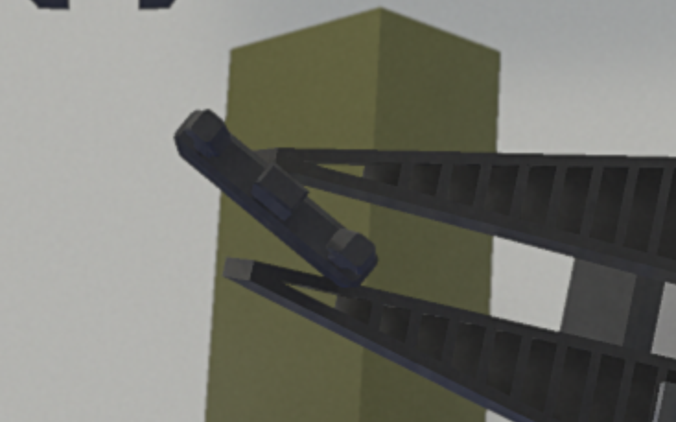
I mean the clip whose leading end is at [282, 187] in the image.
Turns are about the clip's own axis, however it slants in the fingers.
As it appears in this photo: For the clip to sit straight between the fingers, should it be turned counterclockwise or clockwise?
counterclockwise
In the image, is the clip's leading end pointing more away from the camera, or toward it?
toward
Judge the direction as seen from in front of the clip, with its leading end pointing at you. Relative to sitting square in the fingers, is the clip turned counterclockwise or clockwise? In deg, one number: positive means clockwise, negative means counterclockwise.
28
